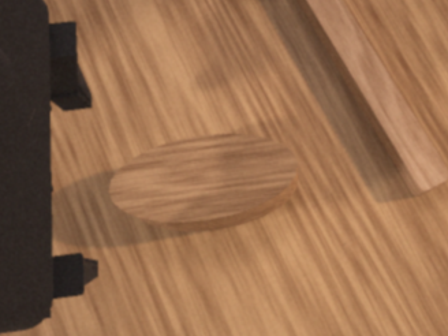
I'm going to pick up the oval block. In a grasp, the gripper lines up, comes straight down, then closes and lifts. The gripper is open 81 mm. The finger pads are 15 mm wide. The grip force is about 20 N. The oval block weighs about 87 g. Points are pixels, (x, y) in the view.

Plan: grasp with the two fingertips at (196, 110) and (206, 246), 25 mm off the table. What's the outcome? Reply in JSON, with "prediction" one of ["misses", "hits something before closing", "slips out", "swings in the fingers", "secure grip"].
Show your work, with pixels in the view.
Way in: clear.
The fingers overlap it by 12 mm from their tips.
Width at the pads: 47 mm
Once gripped, the pads press on it head-on.
Weight: about 87 g
Center of mass: (209, 184), 3 mm horizontally from the middle of where it's gripped
The pads can hold that.
Answer: {"prediction": "secure grip"}
